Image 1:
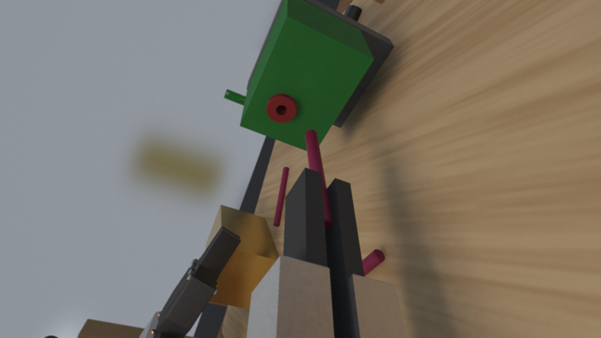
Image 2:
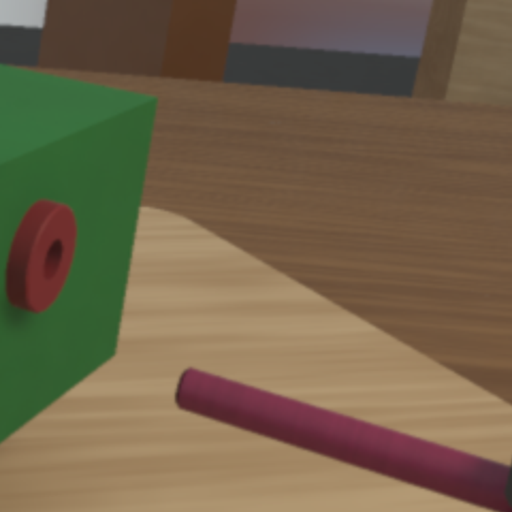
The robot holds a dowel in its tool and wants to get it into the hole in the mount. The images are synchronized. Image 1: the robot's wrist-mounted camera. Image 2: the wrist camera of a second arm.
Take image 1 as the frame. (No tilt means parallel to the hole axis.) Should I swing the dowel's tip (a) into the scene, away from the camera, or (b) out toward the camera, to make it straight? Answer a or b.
b
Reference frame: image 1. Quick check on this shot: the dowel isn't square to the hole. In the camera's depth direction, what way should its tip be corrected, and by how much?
Toward the camera, 3.0°
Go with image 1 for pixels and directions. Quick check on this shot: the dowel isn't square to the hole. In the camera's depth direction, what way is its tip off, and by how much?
Away from the camera, 3.0°
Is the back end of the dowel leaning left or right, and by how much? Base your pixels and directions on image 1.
Right, 1.7°
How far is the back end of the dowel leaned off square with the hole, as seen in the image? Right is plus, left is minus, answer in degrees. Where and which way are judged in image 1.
1.7°
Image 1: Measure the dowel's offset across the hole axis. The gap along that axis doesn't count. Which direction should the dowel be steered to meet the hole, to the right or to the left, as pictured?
It should be steered to the left.
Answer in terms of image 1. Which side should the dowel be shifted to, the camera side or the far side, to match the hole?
The camera side, 3.1 mm.
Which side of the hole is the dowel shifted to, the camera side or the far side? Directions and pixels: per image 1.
The far side, 3.1 mm.
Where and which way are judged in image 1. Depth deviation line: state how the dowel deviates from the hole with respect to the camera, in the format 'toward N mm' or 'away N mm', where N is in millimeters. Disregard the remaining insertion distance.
away 3.1 mm
